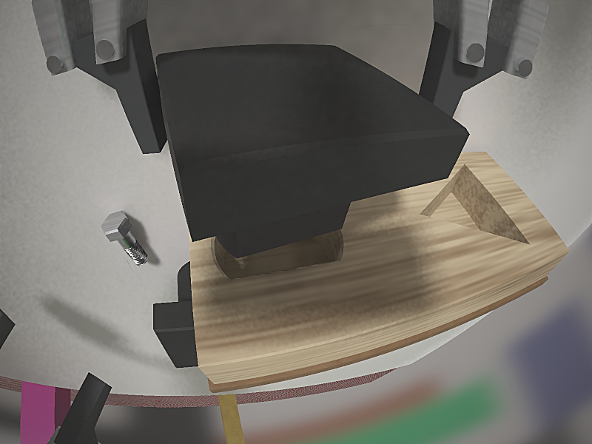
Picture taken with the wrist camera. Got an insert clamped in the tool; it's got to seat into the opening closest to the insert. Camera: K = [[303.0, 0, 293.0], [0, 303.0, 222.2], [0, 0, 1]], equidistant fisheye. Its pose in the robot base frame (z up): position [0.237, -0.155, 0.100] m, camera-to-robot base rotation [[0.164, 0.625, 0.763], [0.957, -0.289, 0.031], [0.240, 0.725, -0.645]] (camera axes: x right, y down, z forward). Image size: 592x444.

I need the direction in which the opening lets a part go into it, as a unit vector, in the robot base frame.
[0.98, -0.21, 0.00]
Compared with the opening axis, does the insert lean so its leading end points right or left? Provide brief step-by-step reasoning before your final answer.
Leading end at (277, 218)
30 mm back along its center line: (286, 134)
If it were straight, that would be at (278, 134)
The difference has a component of 8.8 px right
At about 4.04 px/mm, that's 8.8 / 4.04 = 2.2 mm
Its tail end leans asin(2.2 / 30) = 4° that way, so its leading end points left
Answer: Left
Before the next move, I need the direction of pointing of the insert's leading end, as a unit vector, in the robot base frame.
[0.96, -0.28, 0.00]
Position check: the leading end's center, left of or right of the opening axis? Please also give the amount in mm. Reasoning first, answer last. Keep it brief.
Leading end at (277, 218), opening at (277, 238)
Gap along the axis ≈ 7.1 mm
Pushed straight in, it lands at (277, 232)
Its miss has a component of 0.1 px left
Scale that way ≈ 3.05 px/mm
Offset = 0.1 / 3.05 = 0.0 mm
Answer: 0.0 mm
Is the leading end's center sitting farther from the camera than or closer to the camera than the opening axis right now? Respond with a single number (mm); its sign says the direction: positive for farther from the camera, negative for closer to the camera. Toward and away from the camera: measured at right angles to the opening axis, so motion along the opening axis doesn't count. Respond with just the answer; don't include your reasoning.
+2.3
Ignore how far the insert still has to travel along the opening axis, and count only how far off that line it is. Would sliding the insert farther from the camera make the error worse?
Yes
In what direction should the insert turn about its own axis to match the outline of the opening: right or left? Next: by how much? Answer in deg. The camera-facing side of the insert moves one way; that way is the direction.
Left, 11°
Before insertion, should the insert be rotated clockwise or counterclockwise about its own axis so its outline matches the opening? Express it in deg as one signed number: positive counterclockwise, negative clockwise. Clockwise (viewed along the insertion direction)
-11
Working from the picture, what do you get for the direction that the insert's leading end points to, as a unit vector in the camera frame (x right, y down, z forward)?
[-0.12, 0.68, 0.72]
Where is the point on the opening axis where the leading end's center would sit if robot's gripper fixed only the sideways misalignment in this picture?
(277, 223)
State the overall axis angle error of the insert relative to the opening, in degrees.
4°
